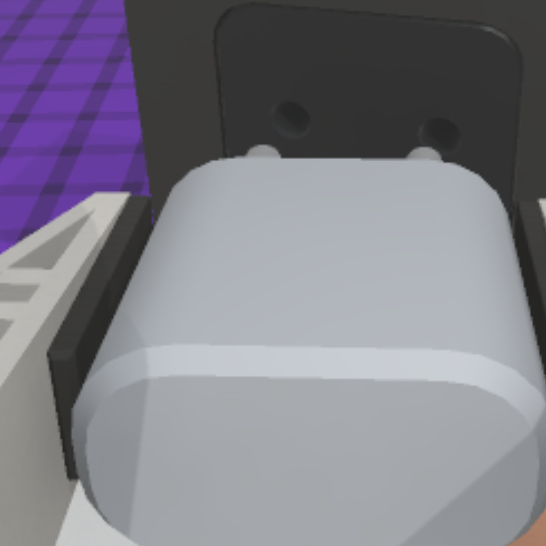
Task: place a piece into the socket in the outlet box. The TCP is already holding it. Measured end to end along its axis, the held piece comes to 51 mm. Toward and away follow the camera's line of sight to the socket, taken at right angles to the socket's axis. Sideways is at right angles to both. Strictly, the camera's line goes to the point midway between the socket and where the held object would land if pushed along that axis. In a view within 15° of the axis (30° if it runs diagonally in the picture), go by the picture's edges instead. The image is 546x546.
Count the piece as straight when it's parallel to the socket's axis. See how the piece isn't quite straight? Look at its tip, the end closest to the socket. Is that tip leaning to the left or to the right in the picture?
Left
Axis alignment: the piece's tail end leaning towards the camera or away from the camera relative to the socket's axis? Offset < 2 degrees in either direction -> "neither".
Towards
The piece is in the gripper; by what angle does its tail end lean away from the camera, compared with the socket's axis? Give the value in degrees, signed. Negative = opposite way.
-9.8
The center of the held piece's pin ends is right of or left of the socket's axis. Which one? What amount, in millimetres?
Left, 0.3 mm
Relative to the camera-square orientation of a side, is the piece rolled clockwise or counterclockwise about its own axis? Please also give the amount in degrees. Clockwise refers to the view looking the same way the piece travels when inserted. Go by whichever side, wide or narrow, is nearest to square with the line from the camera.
Counterclockwise, 5.6 degrees
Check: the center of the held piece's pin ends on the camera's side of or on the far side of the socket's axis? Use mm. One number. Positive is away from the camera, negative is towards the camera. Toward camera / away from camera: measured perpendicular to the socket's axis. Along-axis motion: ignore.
1.7
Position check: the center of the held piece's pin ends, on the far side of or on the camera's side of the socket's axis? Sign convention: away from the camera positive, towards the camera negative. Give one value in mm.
1.7
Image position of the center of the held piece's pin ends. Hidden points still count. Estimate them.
(343, 160)
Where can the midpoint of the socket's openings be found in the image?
(363, 128)
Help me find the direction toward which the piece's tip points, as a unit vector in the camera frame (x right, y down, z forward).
[0.03, -0.41, 0.91]
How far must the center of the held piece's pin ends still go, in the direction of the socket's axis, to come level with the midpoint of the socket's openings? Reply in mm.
5.8 mm
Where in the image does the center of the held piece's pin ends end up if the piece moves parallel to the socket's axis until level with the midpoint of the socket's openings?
(356, 137)
